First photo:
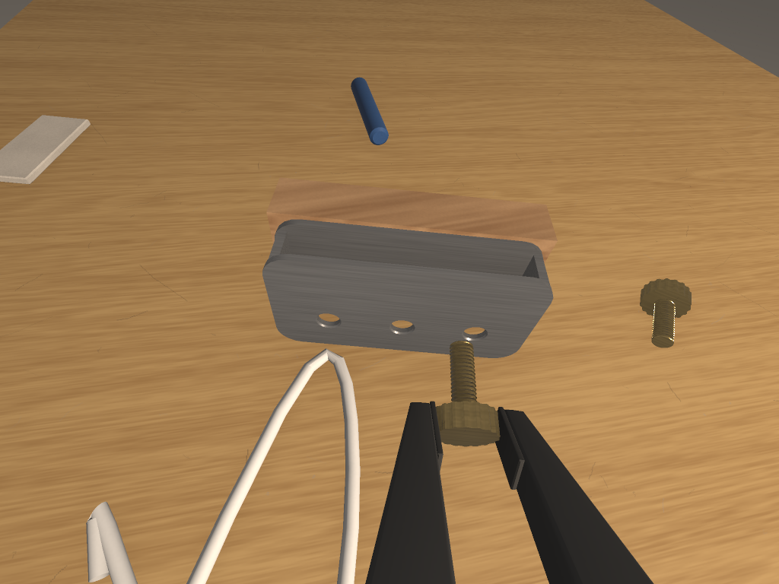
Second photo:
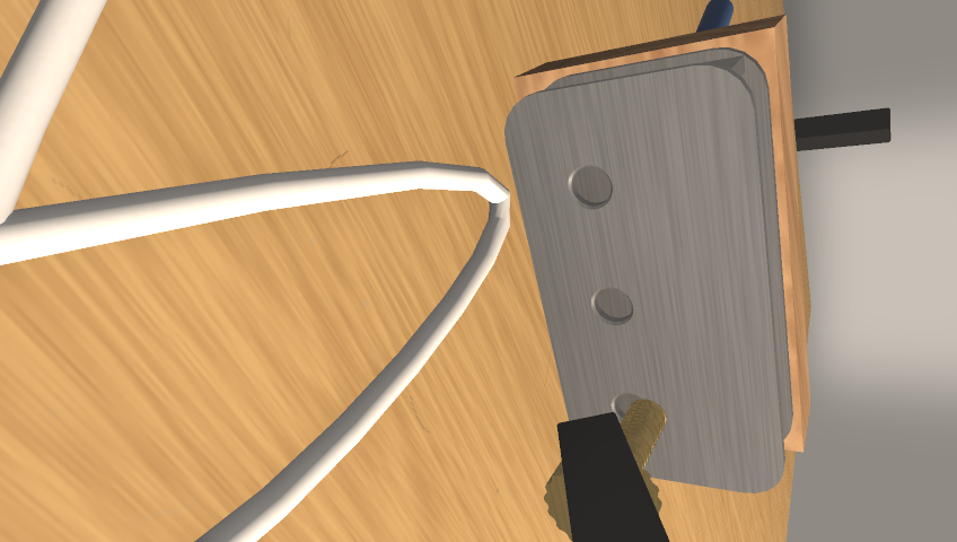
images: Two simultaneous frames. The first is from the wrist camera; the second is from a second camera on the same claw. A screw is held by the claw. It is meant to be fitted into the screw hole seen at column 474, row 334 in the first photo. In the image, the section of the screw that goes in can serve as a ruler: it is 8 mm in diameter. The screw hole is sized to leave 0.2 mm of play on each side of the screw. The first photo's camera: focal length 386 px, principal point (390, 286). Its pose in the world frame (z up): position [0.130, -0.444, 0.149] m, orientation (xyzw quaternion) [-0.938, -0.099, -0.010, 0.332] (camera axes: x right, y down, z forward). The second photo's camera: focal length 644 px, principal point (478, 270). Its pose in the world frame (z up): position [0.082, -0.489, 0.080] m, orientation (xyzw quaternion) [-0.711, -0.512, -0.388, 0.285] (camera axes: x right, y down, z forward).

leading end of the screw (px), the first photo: (461, 345)
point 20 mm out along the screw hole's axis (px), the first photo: (479, 384)
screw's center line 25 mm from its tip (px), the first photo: (465, 420)
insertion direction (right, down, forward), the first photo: [0.05, -0.78, 0.63]
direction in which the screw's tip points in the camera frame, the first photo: [0.07, -0.80, 0.60]
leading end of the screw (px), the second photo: (648, 413)
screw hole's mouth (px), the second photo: (631, 409)
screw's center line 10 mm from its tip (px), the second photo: (632, 443)
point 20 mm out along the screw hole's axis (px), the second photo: (602, 467)
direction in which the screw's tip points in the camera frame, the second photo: [0.51, -0.42, 0.75]
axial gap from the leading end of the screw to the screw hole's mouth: 10.3 mm
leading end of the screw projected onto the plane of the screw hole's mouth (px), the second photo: (661, 385)
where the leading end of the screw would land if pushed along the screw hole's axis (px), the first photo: (459, 320)
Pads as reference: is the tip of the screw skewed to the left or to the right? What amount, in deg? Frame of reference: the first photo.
right, 1°
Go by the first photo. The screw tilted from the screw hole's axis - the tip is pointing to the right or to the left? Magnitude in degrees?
right, 1°
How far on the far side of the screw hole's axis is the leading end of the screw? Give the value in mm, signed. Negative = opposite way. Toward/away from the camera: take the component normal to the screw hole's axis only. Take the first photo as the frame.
-9.9
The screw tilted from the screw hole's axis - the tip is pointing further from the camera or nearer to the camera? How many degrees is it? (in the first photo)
nearer, 2°
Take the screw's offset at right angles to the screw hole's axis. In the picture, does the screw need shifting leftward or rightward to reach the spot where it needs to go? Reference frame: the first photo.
It needs shifting rightward.
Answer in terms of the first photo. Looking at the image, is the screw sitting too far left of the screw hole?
Yes
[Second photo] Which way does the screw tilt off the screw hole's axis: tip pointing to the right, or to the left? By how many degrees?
right, 2°
